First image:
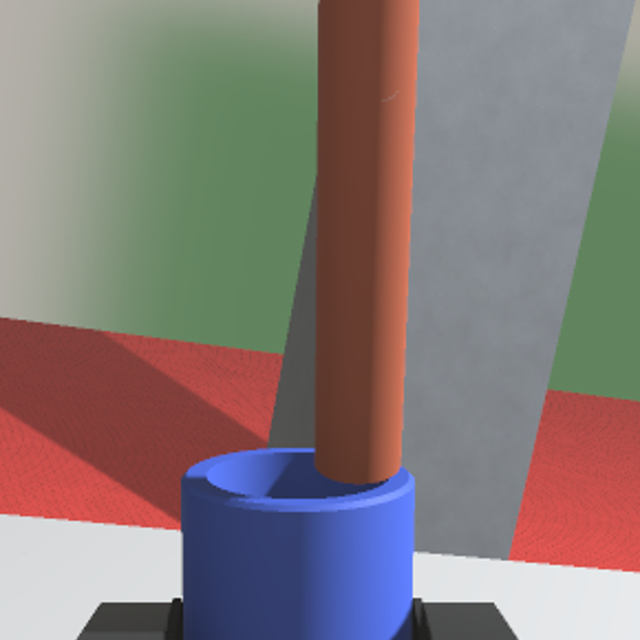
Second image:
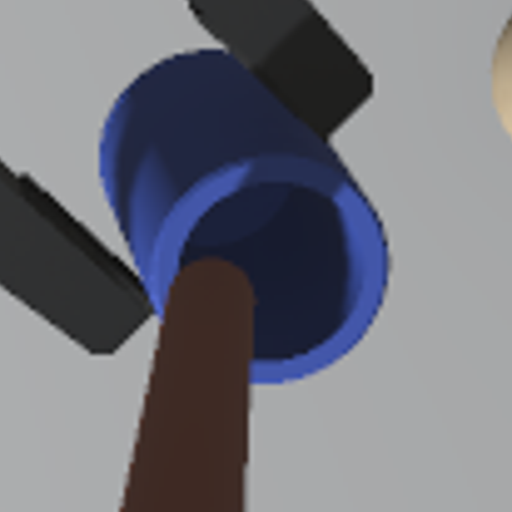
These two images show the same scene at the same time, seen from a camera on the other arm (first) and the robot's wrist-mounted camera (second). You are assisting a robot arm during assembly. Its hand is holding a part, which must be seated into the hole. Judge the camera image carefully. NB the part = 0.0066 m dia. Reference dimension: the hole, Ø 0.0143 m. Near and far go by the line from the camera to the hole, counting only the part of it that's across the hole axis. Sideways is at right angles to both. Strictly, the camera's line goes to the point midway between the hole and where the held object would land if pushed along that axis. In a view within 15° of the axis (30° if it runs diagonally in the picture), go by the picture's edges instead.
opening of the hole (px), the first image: [297, 474]
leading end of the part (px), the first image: [357, 463]
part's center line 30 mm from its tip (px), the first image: [367, 64]
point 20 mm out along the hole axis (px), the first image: [298, 213]
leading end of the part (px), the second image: [210, 302]
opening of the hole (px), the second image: [271, 273]
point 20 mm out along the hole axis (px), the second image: [318, 359]
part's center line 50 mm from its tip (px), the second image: [194, 426]
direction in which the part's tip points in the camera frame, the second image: [0.05, -0.24, 0.97]
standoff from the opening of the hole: 1 mm
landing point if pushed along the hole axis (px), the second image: [207, 295]
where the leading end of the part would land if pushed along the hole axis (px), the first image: [357, 482]
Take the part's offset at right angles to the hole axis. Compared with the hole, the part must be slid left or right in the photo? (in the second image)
Right
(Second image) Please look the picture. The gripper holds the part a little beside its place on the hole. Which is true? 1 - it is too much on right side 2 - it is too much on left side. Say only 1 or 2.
2
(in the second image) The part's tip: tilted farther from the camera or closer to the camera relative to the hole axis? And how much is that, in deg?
farther, 13 degrees
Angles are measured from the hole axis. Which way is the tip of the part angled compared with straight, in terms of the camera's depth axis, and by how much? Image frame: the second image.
Away from the camera, 13°
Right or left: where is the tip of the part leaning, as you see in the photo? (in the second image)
right
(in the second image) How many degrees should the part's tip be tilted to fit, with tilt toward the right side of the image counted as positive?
-4°
